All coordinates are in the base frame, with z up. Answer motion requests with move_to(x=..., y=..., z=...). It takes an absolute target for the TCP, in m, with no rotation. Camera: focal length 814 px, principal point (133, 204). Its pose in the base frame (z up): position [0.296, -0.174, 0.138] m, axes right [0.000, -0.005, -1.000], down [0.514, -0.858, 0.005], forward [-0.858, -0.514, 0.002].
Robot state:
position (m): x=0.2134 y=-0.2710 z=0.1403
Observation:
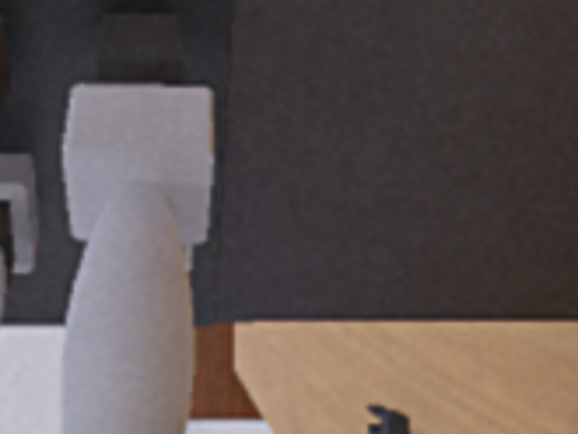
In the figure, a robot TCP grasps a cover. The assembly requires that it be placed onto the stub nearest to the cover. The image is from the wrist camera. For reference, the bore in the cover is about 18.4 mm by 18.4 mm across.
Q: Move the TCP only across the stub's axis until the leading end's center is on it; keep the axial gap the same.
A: move_to(x=0.2134, y=-0.2693, z=0.1406)

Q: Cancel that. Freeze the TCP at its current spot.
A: move_to(x=0.2134, y=-0.2710, z=0.1403)
